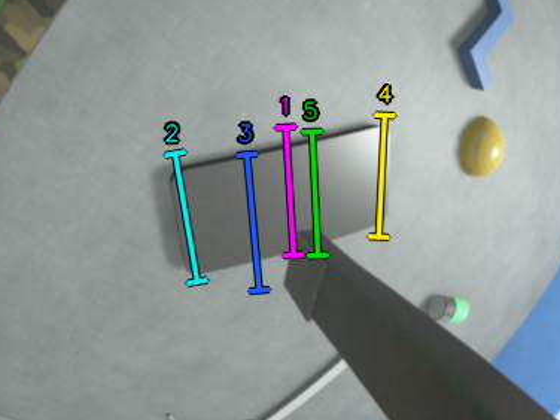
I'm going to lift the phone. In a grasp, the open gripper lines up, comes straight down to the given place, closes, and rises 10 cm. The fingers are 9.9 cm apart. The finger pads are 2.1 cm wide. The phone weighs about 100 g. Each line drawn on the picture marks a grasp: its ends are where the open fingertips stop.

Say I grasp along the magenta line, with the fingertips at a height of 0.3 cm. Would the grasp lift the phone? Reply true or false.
true
